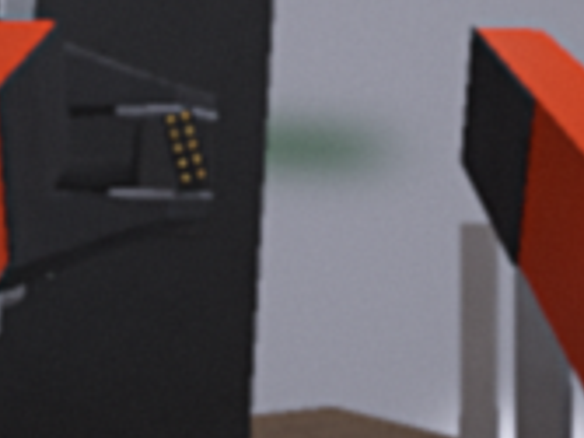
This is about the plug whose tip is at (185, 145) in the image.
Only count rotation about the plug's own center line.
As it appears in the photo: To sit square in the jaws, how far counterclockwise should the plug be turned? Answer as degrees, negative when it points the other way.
-19
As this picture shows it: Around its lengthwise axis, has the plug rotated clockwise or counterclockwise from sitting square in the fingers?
Counterclockwise
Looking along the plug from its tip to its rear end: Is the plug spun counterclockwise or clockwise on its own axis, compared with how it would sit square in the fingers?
Counterclockwise
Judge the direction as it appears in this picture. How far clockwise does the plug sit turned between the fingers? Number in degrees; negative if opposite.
-19
